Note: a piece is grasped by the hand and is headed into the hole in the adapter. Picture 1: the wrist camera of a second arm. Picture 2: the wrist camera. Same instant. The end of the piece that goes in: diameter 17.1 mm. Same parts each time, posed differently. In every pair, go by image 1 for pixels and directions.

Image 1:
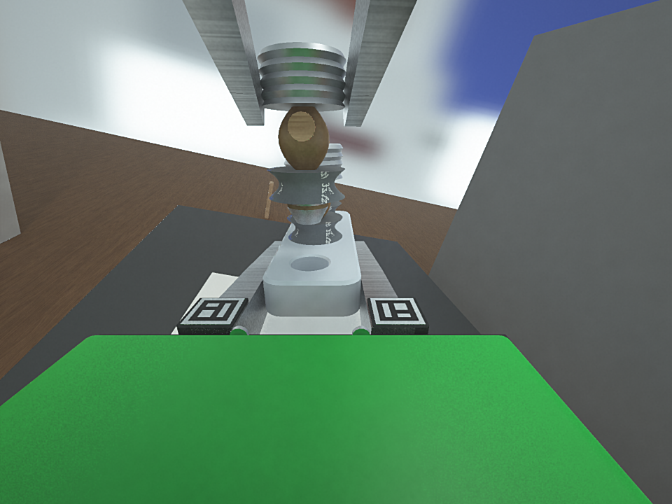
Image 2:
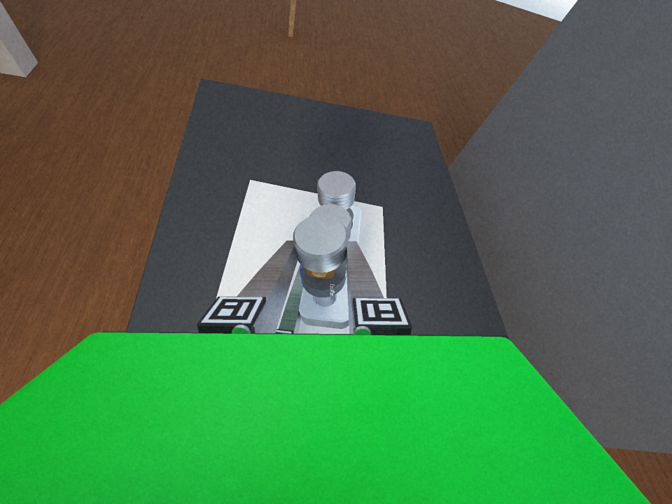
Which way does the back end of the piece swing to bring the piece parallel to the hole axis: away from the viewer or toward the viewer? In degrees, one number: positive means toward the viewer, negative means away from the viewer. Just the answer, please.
0
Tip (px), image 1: (308, 221)
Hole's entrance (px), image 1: (310, 262)
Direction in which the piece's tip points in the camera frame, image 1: [0.00, 0.93, 0.37]

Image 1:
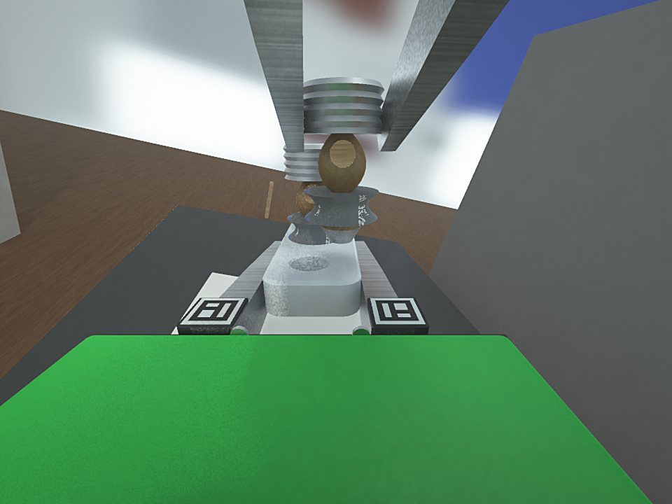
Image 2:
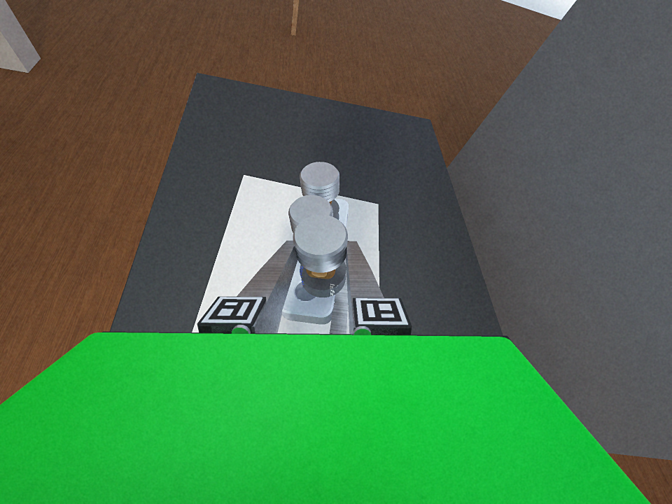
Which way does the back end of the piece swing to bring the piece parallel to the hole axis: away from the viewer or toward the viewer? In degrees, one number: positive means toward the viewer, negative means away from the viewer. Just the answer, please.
0
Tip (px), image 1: (340, 240)
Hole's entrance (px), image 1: (310, 262)
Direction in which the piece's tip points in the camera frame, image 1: [0.00, 0.93, 0.37]
